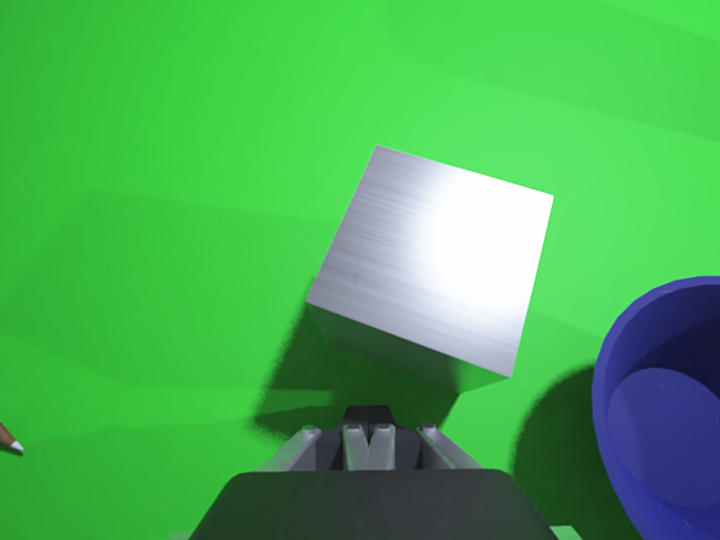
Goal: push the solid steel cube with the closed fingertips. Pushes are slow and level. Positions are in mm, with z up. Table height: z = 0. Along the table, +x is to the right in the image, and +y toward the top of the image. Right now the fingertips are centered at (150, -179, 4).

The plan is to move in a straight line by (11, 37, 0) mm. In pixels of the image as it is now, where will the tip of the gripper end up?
(392, 344)

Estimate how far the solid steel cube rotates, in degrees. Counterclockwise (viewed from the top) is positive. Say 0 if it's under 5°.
0
